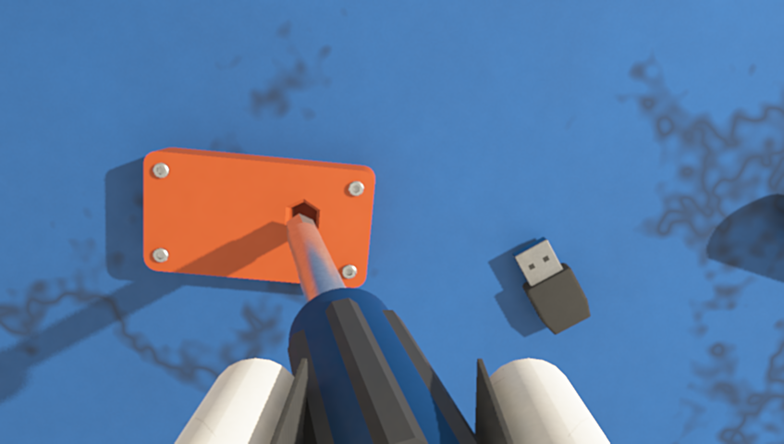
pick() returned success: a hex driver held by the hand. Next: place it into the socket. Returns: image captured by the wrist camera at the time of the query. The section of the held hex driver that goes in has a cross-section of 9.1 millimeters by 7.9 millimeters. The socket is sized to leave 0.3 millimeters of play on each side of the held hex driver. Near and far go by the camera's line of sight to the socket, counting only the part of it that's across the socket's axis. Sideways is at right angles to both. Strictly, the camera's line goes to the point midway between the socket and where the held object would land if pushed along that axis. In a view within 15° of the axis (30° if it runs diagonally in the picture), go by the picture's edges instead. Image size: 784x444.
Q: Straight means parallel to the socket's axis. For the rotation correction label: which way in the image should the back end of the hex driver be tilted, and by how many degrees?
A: Left, 14°
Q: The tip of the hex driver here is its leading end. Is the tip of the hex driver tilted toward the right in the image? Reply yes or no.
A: no
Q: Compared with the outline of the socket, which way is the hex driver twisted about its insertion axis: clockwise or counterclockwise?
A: It's twisted counterclockwise.
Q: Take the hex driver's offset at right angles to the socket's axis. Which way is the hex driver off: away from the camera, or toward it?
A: away
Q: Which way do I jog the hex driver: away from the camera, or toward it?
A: toward
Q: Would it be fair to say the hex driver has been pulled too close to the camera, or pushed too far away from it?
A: pushed
